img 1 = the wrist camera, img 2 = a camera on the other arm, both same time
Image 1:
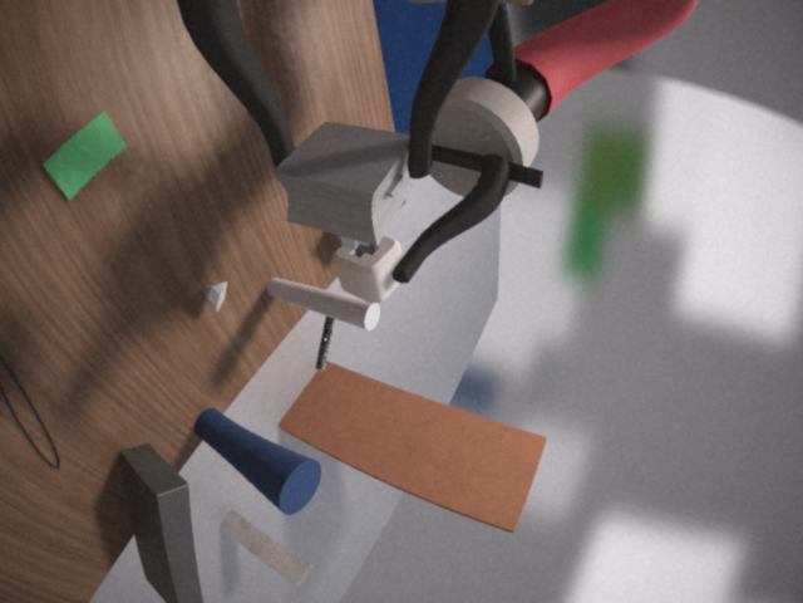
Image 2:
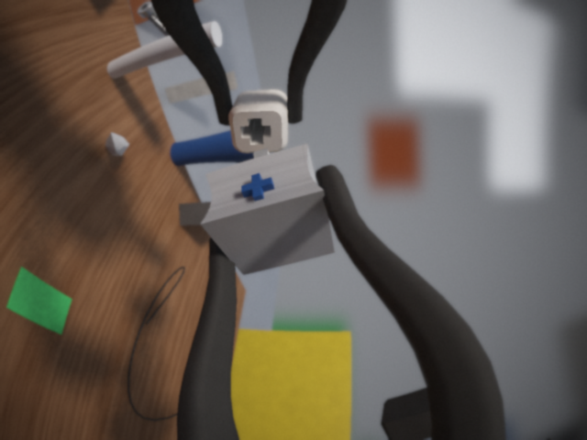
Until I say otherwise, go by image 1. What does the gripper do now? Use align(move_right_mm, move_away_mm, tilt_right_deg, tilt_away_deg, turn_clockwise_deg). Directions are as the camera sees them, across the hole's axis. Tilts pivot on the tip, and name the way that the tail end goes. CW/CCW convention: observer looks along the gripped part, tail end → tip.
align(2.4, 8.6, -4, 9, 13)
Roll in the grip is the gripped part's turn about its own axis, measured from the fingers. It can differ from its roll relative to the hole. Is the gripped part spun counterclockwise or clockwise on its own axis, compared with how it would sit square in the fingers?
Clockwise
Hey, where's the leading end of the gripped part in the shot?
(356,237)
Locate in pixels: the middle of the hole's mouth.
(364,246)
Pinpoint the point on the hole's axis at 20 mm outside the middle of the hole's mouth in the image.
(356,209)
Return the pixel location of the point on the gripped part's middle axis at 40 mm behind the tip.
(345,154)
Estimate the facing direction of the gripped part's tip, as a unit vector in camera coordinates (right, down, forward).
[0.00, 0.56, 0.83]
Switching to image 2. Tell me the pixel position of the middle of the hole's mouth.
(255,131)
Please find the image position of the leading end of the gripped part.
(264,161)
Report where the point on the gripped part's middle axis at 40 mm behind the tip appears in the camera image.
(275,237)
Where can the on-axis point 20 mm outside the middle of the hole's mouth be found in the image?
(250,156)
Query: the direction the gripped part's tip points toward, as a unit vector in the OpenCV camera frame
[-0.16, -0.77, 0.62]
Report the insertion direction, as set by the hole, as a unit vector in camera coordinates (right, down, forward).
[0.00, -0.74, 0.67]
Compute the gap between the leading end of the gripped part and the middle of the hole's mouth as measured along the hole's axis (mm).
12.4 mm
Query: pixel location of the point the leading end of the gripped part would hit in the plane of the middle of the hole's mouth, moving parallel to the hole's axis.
(267,145)
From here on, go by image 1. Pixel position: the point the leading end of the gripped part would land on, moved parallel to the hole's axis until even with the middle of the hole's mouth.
(361,259)
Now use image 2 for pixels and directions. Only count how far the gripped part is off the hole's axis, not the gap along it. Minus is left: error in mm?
6.2 mm
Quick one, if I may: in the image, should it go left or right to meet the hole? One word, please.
left
